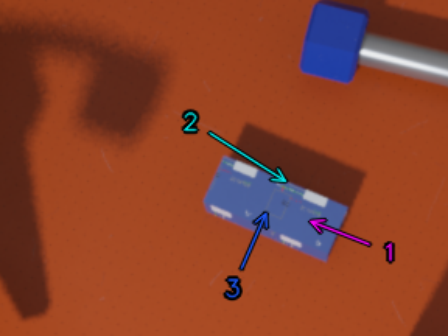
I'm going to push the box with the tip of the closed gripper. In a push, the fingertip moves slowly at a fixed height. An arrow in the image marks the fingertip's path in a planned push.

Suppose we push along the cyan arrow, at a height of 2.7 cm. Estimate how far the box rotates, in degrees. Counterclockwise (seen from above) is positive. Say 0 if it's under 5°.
0
